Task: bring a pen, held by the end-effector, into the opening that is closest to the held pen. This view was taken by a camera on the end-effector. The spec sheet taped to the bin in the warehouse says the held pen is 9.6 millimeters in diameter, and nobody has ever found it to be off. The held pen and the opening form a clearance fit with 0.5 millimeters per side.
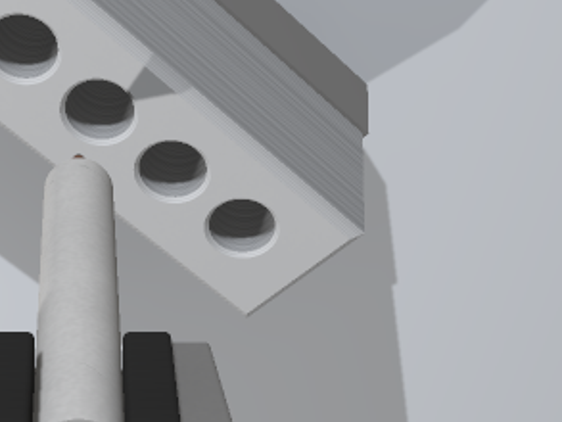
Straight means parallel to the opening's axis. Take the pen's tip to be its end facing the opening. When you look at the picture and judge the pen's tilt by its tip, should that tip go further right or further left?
The tip should go further right.

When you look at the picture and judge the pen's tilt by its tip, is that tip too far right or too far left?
The tip is too far left.

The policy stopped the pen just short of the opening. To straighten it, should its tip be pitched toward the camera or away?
Its tip should be pitched toward the camera.

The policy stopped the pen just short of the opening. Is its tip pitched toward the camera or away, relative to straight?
Its tip is pitched away from the camera.

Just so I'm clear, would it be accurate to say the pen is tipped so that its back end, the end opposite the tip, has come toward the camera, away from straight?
Yes

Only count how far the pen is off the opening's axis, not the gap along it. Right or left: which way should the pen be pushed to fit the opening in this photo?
It should be pushed to the right.

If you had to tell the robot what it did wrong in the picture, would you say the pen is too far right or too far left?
I'd say it's too far left.
